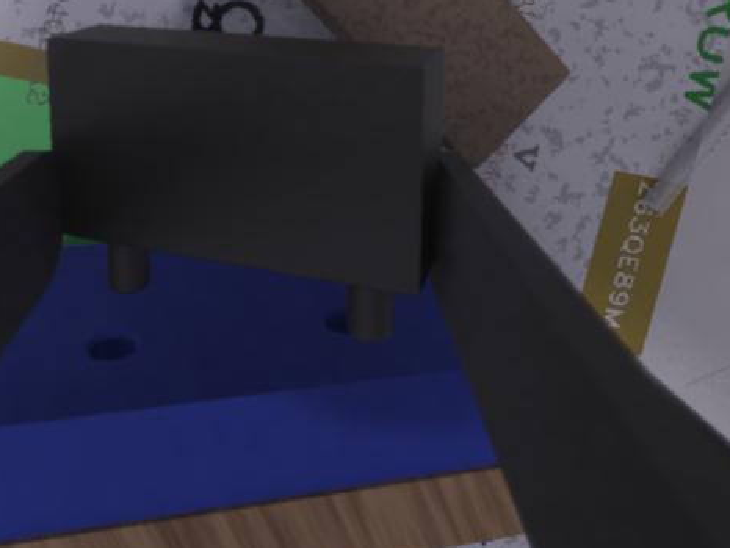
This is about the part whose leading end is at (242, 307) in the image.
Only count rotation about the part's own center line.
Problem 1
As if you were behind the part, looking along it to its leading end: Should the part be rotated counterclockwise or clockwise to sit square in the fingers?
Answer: Counterclockwise
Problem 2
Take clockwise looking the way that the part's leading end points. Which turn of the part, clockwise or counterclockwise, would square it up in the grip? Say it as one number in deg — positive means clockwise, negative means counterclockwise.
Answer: -21
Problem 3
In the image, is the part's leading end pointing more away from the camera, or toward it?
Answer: Away
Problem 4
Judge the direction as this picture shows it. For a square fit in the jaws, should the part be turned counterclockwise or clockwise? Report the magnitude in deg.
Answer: 21 deg counterclockwise
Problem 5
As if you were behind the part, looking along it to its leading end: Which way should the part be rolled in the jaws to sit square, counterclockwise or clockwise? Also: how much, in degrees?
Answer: 21 deg counterclockwise
